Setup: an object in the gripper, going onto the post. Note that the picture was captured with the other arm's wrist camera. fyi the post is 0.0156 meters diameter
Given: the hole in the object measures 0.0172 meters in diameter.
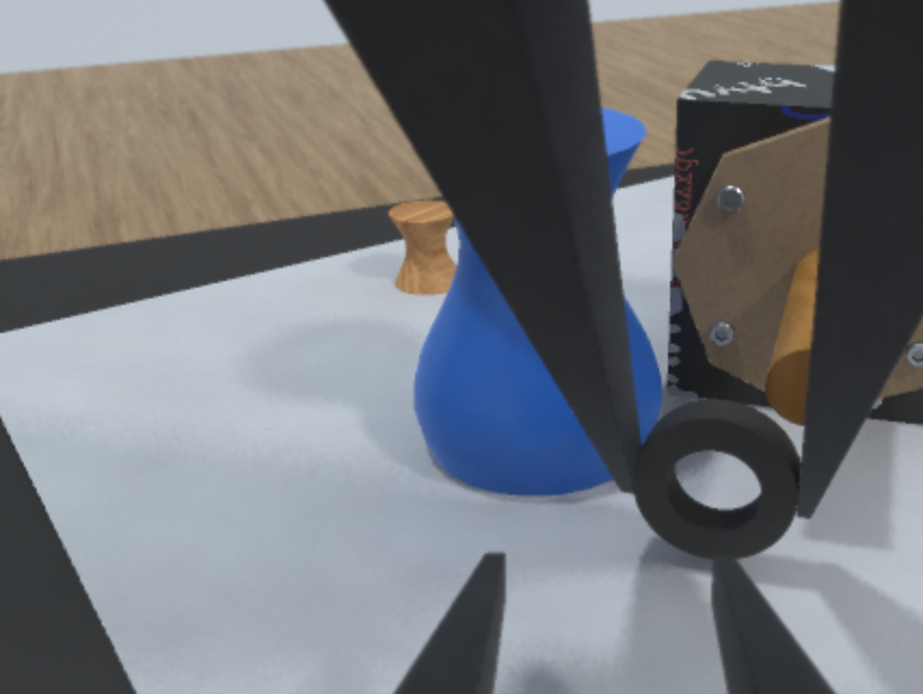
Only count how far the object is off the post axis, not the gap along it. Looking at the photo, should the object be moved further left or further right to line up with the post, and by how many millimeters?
Further right, 12 mm

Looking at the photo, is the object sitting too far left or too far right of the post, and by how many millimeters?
Too far left, 12 mm

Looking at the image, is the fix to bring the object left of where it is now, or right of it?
The fix is to bring it right.

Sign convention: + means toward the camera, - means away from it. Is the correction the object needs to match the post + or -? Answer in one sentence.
The correction is +.

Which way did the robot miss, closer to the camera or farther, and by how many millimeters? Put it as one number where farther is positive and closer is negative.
+17 mm
